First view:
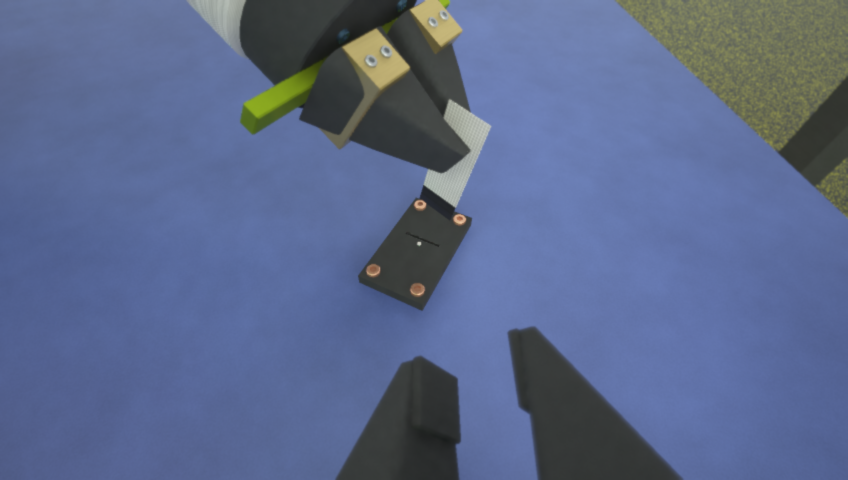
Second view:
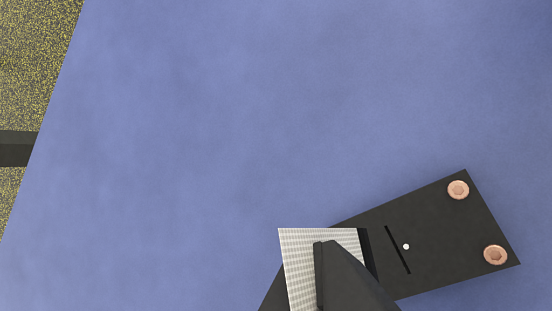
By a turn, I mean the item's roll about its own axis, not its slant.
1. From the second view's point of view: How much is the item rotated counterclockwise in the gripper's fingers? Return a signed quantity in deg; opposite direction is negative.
-4

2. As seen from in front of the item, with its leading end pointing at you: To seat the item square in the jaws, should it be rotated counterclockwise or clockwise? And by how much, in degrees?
clockwise, 4 degrees

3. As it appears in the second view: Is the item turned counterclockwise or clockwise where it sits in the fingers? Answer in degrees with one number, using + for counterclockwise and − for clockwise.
-4

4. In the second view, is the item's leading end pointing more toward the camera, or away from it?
away
